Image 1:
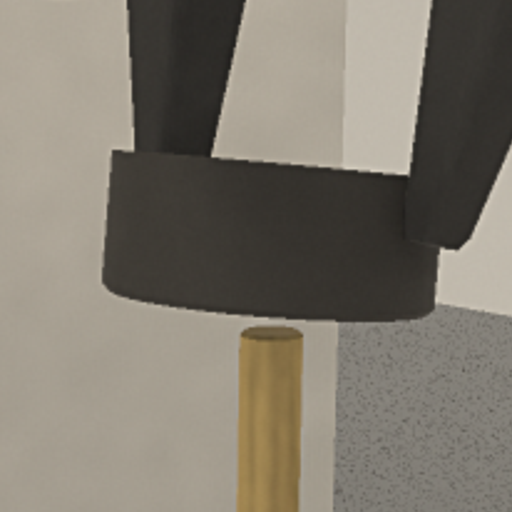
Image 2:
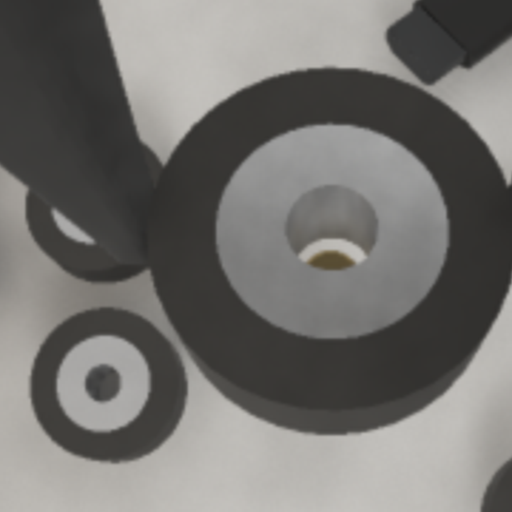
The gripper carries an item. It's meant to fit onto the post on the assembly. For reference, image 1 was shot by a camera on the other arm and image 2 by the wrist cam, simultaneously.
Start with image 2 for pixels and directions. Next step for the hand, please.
Swing the item's top 5.3° toward the bottom of the picture, pivoting on its lower end. Then guide it straight on.
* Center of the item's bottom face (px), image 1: (269, 300)
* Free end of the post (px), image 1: (271, 330)
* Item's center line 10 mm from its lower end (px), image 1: (276, 217)
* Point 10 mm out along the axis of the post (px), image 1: (273, 249)
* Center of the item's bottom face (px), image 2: (332, 275)
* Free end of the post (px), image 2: (330, 278)
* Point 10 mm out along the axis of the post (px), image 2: (330, 258)
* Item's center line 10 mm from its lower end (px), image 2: (332, 247)
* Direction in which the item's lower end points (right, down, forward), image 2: [0.02, 0.14, 0.99]
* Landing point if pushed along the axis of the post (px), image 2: (332, 282)
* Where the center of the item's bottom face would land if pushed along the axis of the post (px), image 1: (269, 331)
